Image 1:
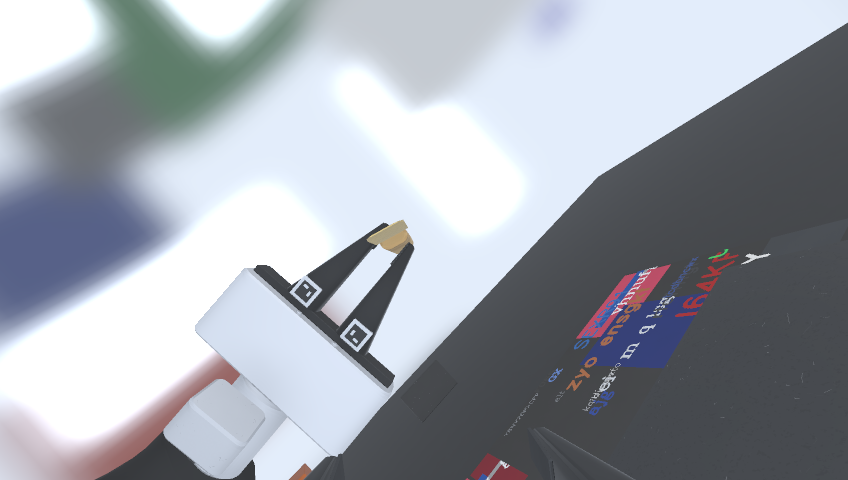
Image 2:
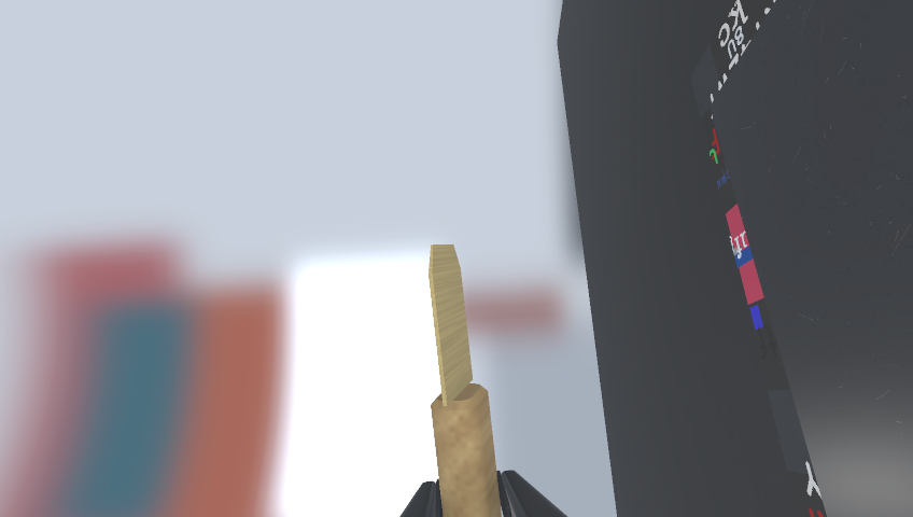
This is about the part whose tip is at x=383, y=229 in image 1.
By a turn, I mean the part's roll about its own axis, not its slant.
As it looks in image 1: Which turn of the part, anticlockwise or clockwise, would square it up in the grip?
anticlockwise
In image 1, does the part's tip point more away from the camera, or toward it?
toward
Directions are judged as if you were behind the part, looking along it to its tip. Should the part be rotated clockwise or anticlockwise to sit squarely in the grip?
clockwise
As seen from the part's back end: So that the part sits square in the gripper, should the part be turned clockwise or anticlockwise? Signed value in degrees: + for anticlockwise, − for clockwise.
-21
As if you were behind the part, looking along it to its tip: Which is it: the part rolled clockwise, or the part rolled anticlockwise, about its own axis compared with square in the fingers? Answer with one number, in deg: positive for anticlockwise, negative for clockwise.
21
